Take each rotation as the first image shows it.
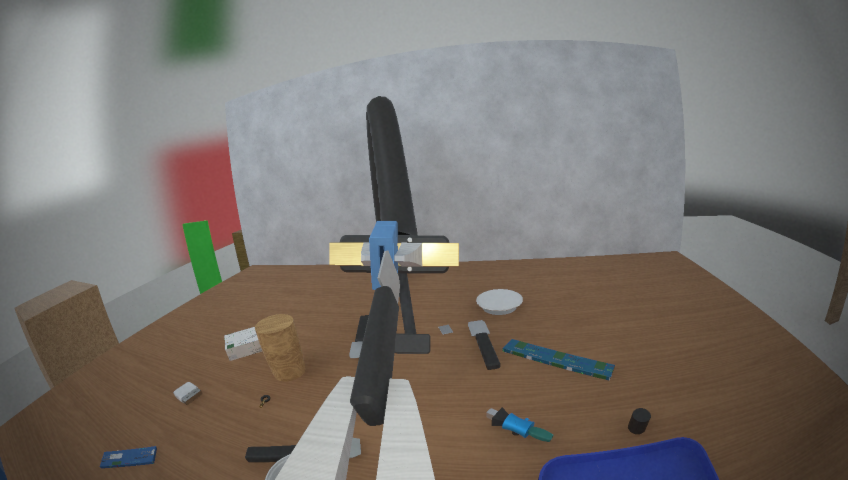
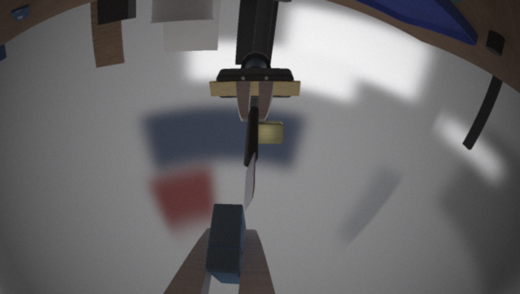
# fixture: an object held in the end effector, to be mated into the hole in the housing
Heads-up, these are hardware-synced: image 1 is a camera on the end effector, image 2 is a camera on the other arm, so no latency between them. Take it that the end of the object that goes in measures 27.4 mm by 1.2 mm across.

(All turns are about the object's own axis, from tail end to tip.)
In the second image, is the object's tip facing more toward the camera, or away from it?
Toward

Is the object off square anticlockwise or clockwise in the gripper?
Anticlockwise
